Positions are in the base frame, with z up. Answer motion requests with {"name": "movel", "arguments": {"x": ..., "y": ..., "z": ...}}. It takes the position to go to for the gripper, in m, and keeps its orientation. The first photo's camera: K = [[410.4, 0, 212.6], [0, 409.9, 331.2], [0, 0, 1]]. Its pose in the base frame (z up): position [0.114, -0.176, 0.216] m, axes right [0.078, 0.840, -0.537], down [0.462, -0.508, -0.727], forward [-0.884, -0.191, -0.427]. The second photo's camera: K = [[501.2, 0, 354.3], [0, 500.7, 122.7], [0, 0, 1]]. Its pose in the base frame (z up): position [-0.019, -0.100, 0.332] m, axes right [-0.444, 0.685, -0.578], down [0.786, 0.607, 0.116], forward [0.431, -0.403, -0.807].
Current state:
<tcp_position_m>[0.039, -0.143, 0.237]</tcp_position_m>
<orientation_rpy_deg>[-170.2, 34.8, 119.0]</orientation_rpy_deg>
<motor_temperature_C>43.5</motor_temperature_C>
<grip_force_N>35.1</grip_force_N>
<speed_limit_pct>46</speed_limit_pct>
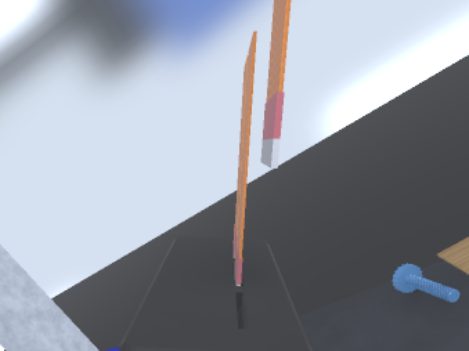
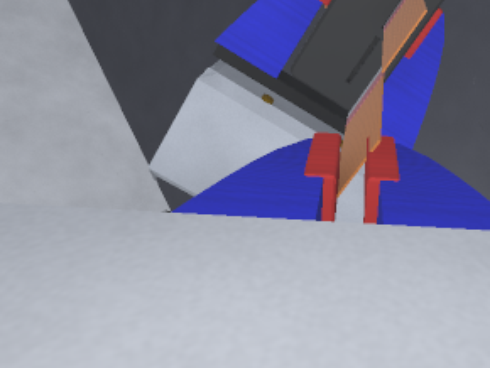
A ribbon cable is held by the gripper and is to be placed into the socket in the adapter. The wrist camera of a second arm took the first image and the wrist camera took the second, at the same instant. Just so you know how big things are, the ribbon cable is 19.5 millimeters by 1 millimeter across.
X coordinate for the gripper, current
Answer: 0.039 m
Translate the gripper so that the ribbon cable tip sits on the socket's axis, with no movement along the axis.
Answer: {"name": "movel", "arguments": {"x": 0.039, "y": -0.145, "z": 0.239}}
